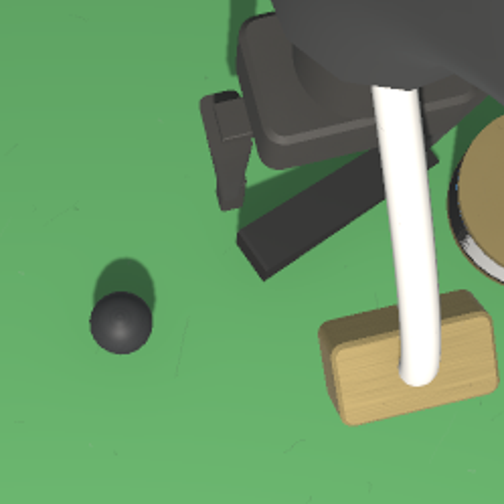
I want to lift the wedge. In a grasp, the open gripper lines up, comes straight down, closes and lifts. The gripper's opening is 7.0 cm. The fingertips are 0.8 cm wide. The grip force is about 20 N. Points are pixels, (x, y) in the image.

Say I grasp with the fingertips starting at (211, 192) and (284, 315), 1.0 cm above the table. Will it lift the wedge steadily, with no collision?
Yes
